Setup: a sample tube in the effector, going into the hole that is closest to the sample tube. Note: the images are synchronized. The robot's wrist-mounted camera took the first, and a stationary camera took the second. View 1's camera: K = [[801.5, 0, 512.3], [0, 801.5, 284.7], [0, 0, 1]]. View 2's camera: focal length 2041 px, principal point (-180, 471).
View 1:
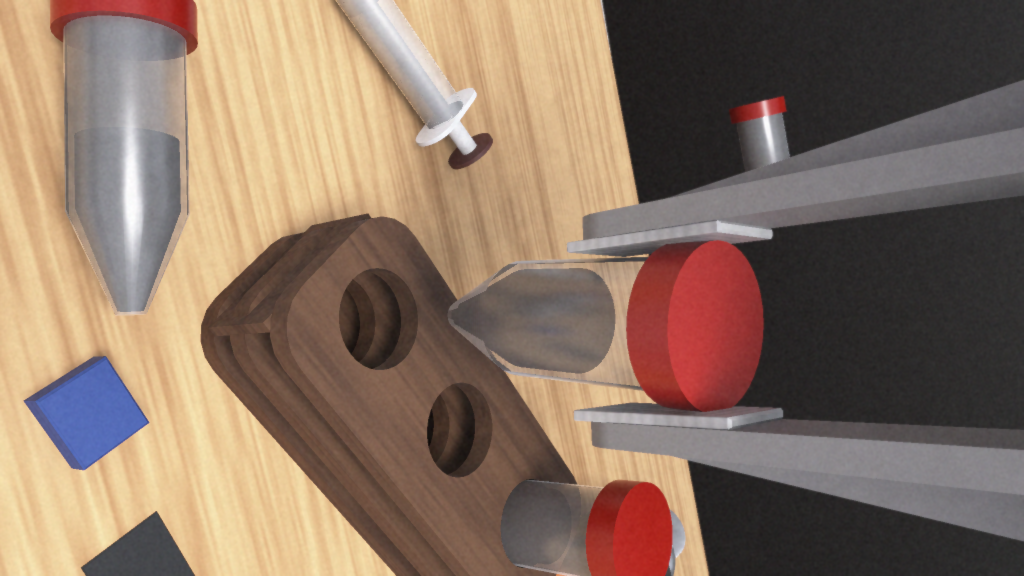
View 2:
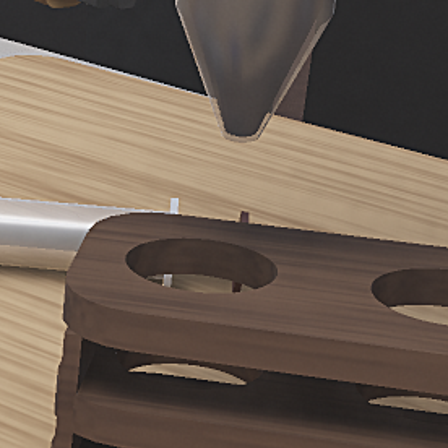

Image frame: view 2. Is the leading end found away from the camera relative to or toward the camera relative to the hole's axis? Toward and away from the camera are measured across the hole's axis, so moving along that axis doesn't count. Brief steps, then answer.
View 2: leading end at (240, 134), hole at (201, 264)
View 1: leading end at (457, 315), hole at (380, 318)
Let g be the gap along the axis, d the offset away from view 2's camera, and s the offset to the right in view 2
s ≈ 3.8 mm
In view 2 it looks 22.2 mm out along the axis: 0.94 g + 0.35 d = 22.2
In view 1 it looks 0.6 mm across the axis (down is positive): -0.68 d + 0.73 s = 0.6
Solving: g = 22.4 mm, d = 3.2 mm
Final answer: away
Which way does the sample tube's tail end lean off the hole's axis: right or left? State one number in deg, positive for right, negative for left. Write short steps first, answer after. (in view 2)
Leading end at (240, 134)
20 mm back along its center line: (252, 20)
If it were straight, that would be at (255, 15)
The difference has a component of 2.5 px left
At about 6.27 px/mm, that's 2.5 / 6.27 = 0.4 mm
Its tail end leans asin(0.4 / 20) = 1° that way, so its leading end points right
Final answer: -1
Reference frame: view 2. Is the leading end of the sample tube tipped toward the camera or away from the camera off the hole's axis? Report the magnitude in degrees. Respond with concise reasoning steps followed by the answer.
If it were straight, the sample tube would be seen about 73° from end-on
It's seen about 65° from end-on
Its tail end leans 73 - 65 = 8° toward the camera, so its leading end points away from the camera
Final answer: away, 8 degrees
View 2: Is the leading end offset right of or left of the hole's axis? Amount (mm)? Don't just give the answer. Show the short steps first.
Leading end at (240, 134), hole at (201, 264)
Gap along the axis ≈ 22.5 mm
Pushed straight in, it lands at (224, 260)
Its miss has a component of 22.6 px right
Scale that way ≈ 5.92 px/mm
Offset = 22.6 / 5.92 = 3.8 mm
Final answer: right, 3.8 mm
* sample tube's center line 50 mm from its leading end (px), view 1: (621, 322)
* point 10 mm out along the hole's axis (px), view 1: (407, 316)
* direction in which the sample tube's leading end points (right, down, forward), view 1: [-0.69, 0.00, 0.73]
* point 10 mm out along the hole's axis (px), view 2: (207, 209)
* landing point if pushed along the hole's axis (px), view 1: (395, 319)
